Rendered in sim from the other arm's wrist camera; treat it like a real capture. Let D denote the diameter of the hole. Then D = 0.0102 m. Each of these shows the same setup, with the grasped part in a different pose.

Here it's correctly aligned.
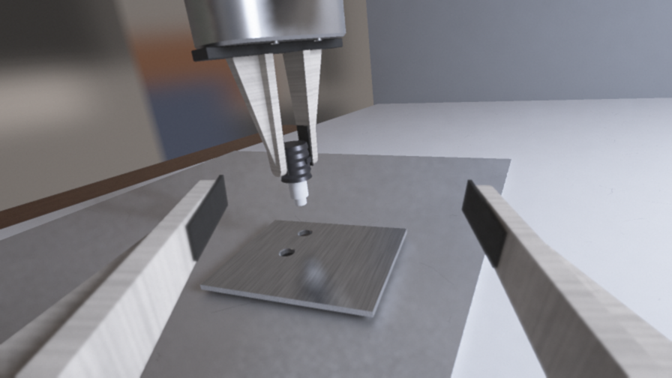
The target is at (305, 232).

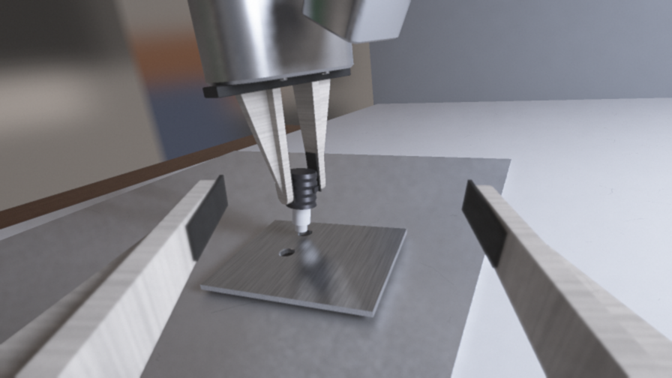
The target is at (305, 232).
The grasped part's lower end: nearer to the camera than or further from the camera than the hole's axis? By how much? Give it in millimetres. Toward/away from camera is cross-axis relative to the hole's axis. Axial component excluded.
nearer, 3.5 mm
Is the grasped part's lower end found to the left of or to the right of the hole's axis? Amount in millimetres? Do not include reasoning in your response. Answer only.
left, 2.6 mm
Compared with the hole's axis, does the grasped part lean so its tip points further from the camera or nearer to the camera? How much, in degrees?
nearer, 3°
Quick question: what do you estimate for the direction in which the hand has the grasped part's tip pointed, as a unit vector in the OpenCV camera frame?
[-0.04, 0.96, 0.28]

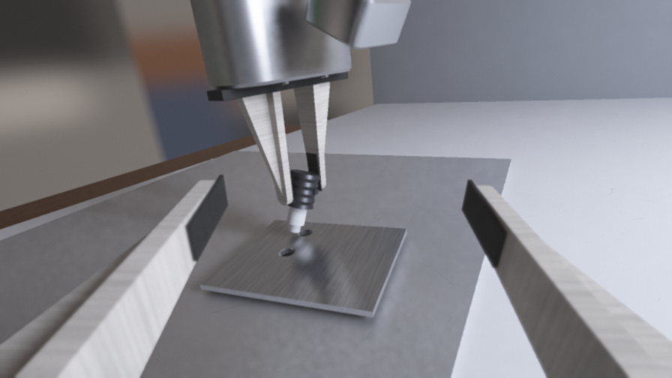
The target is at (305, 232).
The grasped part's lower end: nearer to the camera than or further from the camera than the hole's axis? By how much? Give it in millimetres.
nearer, 0.7 mm
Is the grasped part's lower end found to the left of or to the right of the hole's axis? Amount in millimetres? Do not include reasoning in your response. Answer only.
left, 8.1 mm
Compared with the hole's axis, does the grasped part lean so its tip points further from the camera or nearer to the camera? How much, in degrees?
nearer, 8°
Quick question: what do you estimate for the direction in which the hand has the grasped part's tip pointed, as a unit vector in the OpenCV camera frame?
[-0.20, 0.97, 0.15]

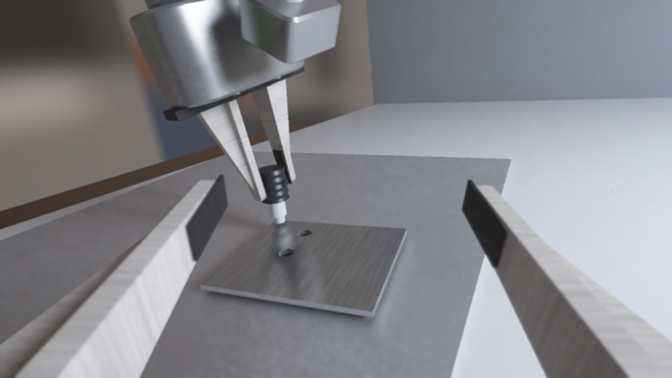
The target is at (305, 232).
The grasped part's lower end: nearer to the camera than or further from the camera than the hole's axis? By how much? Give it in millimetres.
further, 24.1 mm
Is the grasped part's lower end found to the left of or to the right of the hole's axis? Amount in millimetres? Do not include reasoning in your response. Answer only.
left, 17.8 mm
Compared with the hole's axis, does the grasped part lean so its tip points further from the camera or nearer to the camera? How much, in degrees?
0°
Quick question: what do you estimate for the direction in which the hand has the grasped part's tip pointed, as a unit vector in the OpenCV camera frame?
[0.11, 0.93, 0.34]

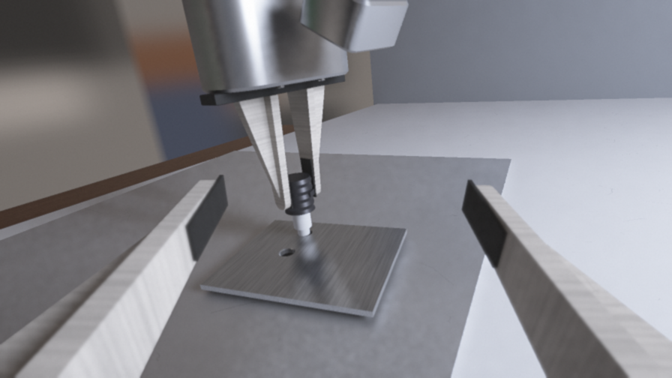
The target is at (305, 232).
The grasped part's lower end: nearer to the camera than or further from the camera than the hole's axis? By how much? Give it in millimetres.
nearer, 1.2 mm
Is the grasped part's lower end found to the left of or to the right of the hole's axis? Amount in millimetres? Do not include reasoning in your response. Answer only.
left, 0.9 mm
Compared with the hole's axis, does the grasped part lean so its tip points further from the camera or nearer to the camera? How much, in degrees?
0°
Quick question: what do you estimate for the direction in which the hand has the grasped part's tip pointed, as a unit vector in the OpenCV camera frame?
[0.11, 0.93, 0.34]

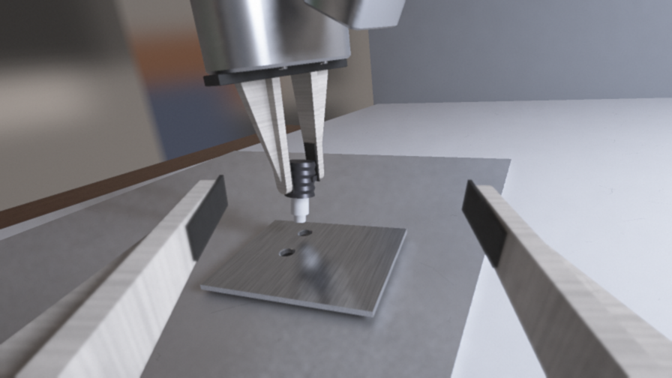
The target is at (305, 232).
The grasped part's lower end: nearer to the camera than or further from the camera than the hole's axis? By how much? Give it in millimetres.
nearer, 0.8 mm
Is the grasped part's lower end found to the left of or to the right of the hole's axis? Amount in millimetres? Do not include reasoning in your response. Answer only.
left, 2.7 mm
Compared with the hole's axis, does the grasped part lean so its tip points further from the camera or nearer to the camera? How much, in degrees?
nearer, 7°
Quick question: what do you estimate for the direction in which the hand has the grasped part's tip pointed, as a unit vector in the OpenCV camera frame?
[-0.03, 0.98, 0.21]

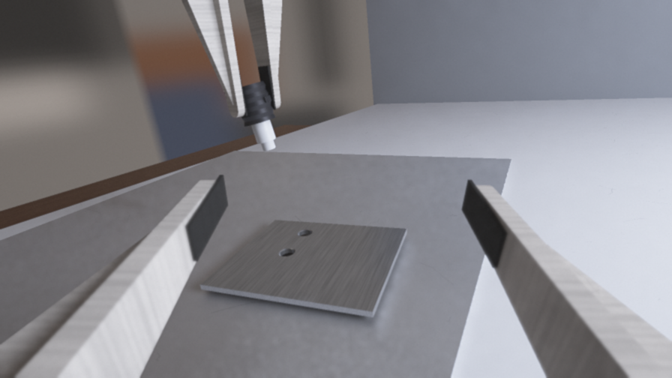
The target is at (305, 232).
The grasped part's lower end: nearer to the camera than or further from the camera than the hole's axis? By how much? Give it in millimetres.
further, 6.6 mm
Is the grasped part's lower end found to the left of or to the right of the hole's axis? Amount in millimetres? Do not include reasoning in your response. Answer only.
left, 15.4 mm
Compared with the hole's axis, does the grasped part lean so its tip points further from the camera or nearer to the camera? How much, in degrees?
nearer, 4°
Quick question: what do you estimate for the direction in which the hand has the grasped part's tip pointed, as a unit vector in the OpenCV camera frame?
[0.27, 0.92, 0.30]

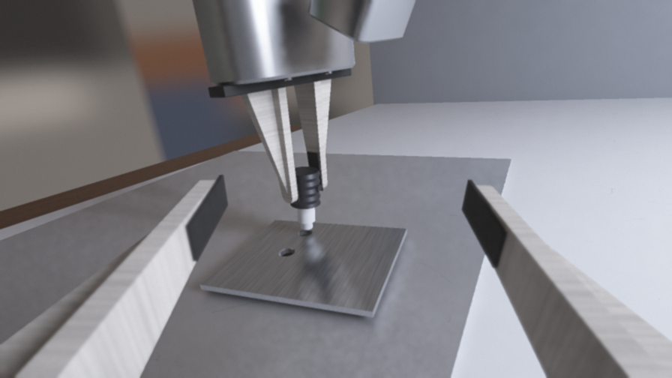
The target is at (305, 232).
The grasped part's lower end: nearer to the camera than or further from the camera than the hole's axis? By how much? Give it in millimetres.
further, 0.7 mm
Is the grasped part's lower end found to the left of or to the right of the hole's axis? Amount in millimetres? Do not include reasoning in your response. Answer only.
right, 1.8 mm
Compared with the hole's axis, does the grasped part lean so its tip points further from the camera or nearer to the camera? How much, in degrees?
further, 2°
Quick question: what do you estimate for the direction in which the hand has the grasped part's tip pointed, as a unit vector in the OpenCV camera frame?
[0.01, 0.93, 0.36]
